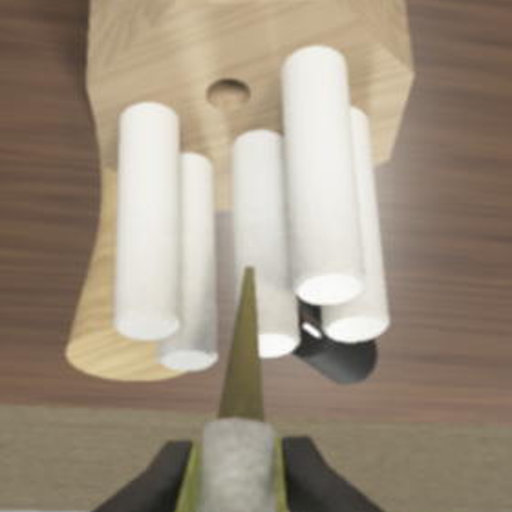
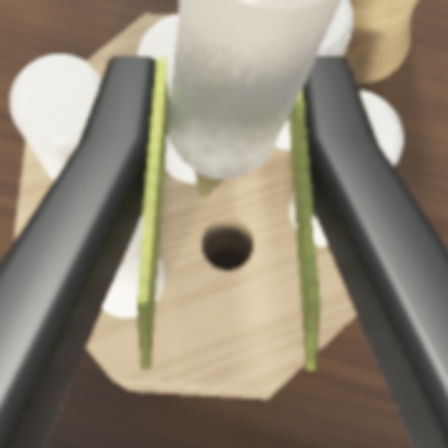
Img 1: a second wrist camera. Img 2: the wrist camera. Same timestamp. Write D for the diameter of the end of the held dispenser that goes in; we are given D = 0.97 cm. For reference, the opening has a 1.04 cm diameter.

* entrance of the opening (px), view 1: (227, 94)
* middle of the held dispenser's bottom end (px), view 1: (249, 268)
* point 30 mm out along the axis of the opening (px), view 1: (231, 206)
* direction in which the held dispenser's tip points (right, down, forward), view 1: [0.07, -0.94, 0.33]
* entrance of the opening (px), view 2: (227, 244)
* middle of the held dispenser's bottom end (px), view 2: (204, 191)
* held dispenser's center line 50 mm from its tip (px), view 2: (233, 85)
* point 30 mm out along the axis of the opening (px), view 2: (227, 212)
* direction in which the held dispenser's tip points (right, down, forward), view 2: [-0.09, 0.36, 0.93]
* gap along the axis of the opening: 45.1 mm
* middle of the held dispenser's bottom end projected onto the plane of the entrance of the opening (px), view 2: (209, 243)
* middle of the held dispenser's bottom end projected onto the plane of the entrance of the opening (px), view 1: (243, 94)
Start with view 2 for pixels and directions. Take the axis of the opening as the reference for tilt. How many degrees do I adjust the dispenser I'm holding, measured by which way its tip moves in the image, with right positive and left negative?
5°
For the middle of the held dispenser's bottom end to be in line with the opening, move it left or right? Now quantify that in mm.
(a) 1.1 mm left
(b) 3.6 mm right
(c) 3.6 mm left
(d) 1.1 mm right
b
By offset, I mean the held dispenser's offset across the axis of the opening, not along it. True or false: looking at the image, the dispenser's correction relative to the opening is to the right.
True
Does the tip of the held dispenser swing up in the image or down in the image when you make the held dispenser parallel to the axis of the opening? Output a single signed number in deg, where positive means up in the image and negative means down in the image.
1
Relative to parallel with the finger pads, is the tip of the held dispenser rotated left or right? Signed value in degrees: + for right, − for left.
-5
